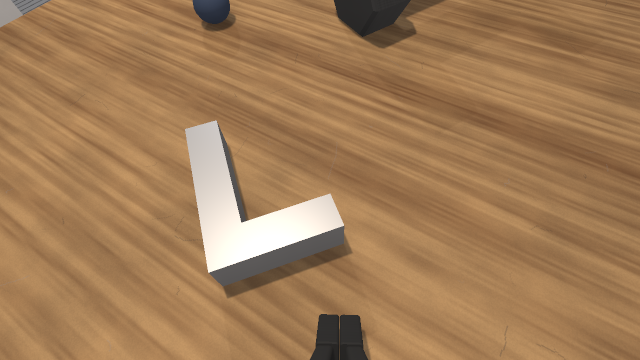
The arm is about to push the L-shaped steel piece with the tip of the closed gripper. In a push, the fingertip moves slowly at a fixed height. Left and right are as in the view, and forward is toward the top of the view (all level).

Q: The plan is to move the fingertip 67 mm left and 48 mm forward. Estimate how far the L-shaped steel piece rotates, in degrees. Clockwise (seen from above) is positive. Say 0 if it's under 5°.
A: 22

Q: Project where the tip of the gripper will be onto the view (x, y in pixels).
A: [217, 237]

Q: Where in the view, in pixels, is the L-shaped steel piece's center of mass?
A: [243, 207]

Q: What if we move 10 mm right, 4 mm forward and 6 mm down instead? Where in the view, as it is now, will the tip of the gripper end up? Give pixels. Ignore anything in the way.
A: [359, 319]

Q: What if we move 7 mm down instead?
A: [339, 330]

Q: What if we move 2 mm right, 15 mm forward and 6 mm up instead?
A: [341, 291]

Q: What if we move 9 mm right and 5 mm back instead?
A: [358, 338]

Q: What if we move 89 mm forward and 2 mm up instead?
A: [334, 171]
